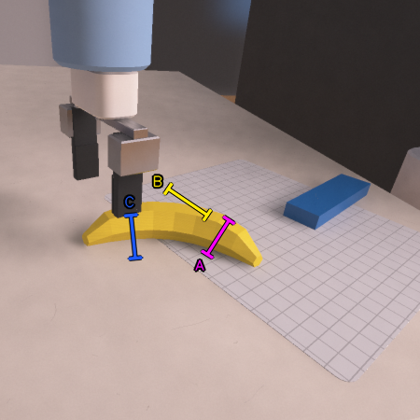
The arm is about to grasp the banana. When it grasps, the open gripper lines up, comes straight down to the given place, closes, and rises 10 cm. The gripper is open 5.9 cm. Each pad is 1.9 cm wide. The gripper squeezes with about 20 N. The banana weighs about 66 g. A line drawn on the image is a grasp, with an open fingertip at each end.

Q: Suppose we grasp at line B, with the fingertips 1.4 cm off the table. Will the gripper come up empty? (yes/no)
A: yes
